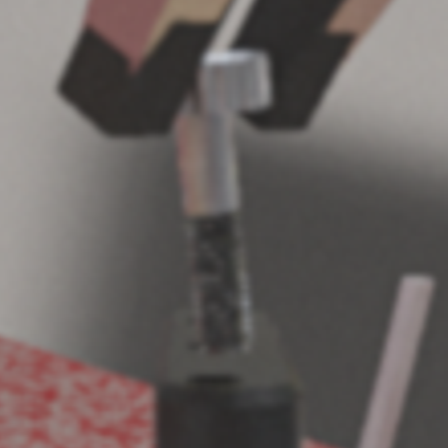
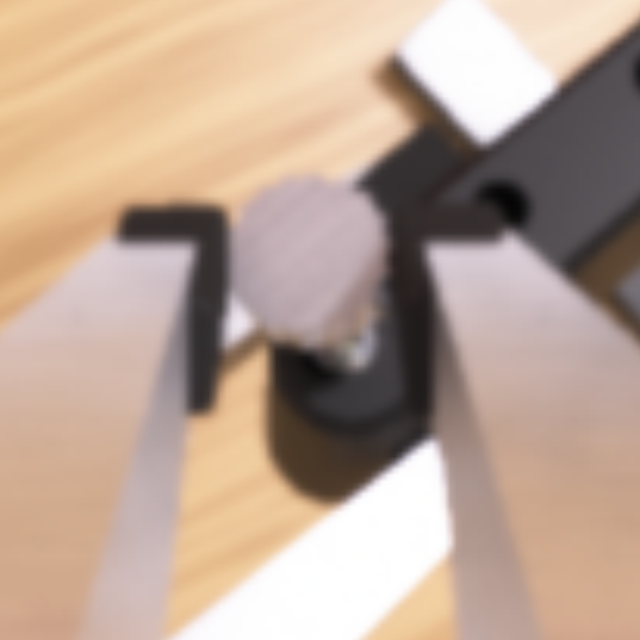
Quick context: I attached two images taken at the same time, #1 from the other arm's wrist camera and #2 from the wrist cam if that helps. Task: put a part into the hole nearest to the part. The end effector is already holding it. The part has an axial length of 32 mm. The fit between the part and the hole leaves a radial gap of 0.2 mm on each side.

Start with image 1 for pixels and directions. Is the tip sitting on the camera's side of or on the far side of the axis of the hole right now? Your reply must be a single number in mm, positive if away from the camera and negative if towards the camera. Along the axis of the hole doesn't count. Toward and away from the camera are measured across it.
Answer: +1.0
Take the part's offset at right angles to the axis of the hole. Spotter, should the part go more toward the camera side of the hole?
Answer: Yes
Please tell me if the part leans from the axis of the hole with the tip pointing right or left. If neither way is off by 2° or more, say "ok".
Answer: right
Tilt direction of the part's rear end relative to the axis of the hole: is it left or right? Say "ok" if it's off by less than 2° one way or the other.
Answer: left
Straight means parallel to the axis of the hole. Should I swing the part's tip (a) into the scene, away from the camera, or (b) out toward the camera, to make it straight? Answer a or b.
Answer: b
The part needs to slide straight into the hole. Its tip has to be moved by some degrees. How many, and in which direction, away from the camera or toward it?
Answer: 7 degrees, toward the camera.
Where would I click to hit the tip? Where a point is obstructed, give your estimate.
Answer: (225, 346)
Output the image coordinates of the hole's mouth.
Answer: (213, 379)
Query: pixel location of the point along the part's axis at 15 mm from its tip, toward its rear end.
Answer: (212, 212)
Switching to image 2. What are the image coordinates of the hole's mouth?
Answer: (329, 349)
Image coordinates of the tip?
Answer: (346, 344)
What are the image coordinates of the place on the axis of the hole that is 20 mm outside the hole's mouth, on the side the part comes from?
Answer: (337, 295)
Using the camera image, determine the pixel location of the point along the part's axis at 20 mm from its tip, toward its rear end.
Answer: (322, 289)
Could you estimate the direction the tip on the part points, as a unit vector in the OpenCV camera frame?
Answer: [0.18, 0.31, 0.93]
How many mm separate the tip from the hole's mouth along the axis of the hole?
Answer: 3.5 mm
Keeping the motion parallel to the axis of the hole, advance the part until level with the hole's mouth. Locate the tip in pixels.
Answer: (344, 352)
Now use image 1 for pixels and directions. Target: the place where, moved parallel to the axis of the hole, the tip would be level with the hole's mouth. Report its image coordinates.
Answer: (225, 377)
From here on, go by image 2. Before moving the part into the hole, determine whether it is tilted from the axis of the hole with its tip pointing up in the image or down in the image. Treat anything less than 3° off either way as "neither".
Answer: neither
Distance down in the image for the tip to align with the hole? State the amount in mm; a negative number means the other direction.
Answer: -0.4
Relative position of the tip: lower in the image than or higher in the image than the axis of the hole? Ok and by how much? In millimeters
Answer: 0.4 mm lower
